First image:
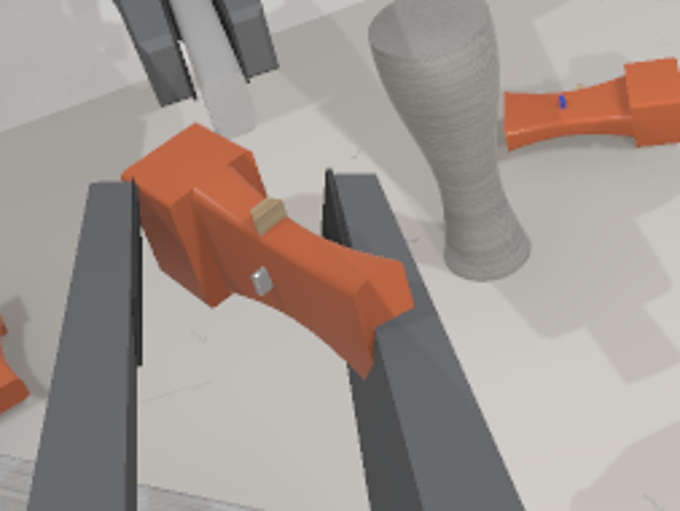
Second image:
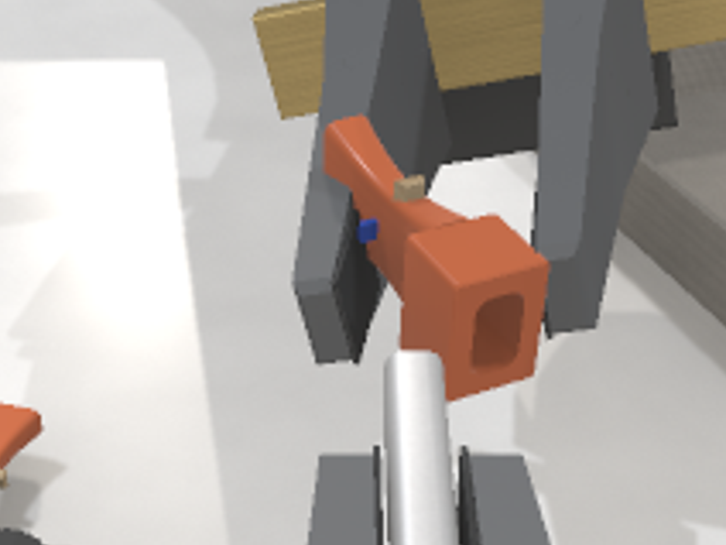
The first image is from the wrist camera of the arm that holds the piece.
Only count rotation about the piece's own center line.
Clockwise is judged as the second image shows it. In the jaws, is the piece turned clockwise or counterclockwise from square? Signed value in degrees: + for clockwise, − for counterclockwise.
20
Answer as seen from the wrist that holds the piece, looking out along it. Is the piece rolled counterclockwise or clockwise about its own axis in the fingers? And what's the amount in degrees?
Counterclockwise, 20°
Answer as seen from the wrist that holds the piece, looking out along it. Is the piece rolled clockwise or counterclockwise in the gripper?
Counterclockwise
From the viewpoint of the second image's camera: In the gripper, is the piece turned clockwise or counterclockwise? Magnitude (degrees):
Clockwise, 20°
